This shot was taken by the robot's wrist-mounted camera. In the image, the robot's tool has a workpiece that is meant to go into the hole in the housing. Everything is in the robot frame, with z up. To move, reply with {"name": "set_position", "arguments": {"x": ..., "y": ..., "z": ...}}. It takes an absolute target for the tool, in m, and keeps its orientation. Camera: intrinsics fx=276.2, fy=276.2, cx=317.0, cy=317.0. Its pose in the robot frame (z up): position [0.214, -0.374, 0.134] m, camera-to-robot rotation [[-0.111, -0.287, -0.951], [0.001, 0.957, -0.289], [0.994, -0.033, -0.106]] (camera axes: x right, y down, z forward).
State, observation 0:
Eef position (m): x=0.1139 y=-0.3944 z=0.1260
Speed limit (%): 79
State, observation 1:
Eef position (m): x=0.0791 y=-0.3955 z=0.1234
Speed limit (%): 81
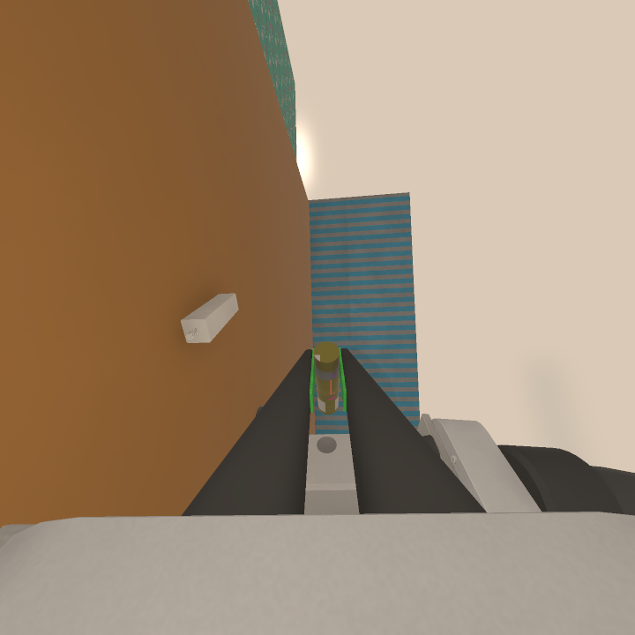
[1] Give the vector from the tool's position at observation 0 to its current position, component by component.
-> x=-0.0348 y=-0.0011 z=-0.0026
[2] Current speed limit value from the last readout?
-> 81%
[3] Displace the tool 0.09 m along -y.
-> {"name": "set_position", "arguments": {"x": 0.0791, "y": -0.4855, "z": 0.1234}}
